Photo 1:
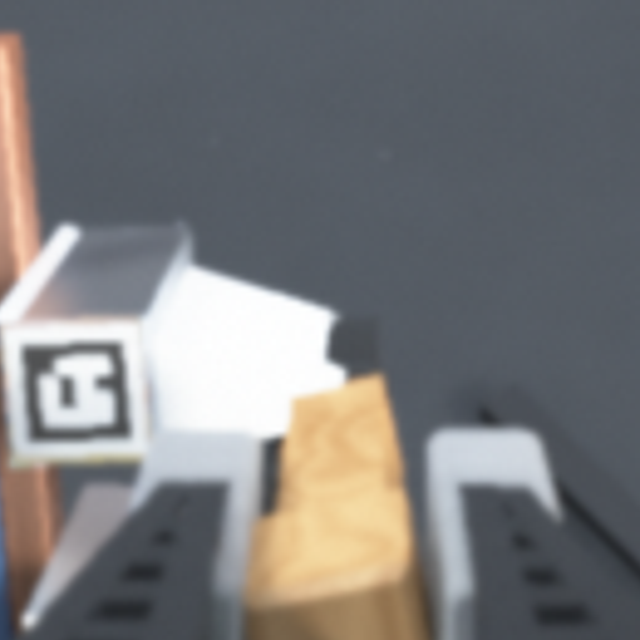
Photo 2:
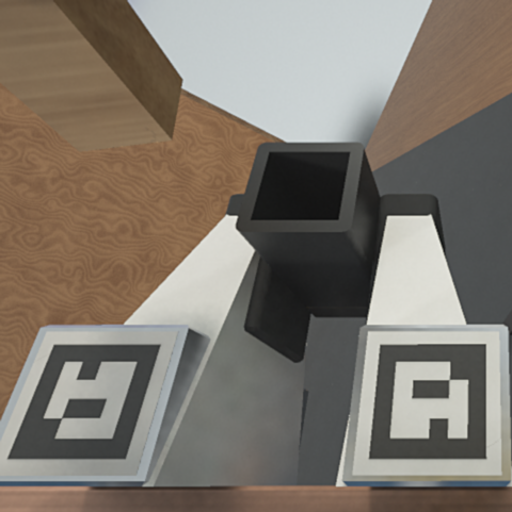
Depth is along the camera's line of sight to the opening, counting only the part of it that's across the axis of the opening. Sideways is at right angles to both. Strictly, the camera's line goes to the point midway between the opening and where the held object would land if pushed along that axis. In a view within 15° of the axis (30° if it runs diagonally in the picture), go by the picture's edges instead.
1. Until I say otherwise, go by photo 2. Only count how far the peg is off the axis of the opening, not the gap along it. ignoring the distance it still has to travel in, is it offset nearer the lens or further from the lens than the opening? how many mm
further from the lens, 12.5 mm
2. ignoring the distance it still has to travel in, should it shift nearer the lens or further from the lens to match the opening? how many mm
nearer the lens, 12.5 mm
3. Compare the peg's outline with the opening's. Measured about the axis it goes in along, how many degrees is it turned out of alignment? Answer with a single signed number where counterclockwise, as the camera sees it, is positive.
+9.6 degrees
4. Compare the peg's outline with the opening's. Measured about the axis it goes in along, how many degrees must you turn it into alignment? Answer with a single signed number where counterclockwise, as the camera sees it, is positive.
-9.6 degrees
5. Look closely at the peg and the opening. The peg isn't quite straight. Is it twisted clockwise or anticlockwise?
anticlockwise
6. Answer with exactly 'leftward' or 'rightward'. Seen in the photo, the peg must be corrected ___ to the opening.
rightward
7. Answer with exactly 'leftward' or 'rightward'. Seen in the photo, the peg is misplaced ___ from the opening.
leftward
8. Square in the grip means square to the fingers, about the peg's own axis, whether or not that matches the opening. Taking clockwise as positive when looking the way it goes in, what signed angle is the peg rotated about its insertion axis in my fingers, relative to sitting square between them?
-13.3°
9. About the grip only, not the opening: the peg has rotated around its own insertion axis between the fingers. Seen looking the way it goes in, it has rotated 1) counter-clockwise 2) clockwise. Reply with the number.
1
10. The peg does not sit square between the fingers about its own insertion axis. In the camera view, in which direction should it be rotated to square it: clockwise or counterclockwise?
Clockwise
